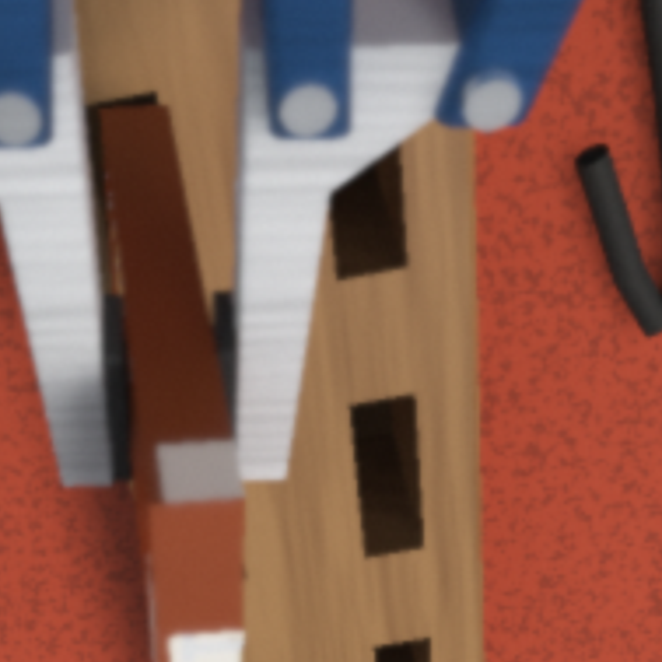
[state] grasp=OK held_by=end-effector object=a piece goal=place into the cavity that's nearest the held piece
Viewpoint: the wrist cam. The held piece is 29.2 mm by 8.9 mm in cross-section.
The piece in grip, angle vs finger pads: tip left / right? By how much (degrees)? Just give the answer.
Left, 4°
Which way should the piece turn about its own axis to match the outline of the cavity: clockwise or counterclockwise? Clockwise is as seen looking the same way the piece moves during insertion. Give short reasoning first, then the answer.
Across its tip, its midline runs from [107, 217] to [171, 213]
Matched to the cavity, that would run from [108, 222] to [171, 208]
So it's rolled about 9° clockwise
So: Counterclockwise
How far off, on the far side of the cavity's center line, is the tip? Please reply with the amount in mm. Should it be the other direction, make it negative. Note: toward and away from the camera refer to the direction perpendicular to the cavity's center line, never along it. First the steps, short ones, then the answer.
Tip at [139, 215], cavity at [140, 213]
Gap along the axis ≈ 3.5 mm
Pushed straight in, it lands at [138, 204]
Its miss has a component of 9.1 px toward the camera
Scale that way ≈ 7.13 px/mm
Offset = 9.1 / 7.13 = 1.3 mm
So: -1.3
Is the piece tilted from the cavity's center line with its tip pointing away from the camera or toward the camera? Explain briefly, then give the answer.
If it were straight, the piece would be seen about 24° from end-on
It's seen about 27° from end-on
Its rear end leans 27 - 24 = 3° away from the camera, so its tip points toward the camera
So: Toward
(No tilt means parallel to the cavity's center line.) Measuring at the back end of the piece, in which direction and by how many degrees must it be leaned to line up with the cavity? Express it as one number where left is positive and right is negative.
+2°
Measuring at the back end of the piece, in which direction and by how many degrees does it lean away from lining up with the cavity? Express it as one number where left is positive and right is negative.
-2°
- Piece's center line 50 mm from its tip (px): [171, 430]
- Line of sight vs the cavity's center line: 24°
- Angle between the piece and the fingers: 76°
